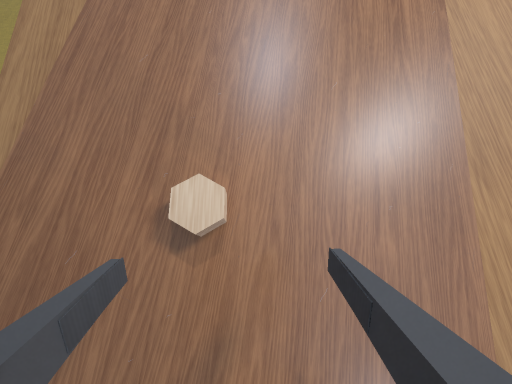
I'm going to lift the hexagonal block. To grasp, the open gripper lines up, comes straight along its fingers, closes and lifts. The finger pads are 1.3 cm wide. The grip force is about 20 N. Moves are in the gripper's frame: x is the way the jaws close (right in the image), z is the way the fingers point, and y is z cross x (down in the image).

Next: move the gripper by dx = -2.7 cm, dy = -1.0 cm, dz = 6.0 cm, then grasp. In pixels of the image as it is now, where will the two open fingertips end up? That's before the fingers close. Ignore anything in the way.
[128, 212] and [265, 207]

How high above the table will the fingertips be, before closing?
1.8 cm

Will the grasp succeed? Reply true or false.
true
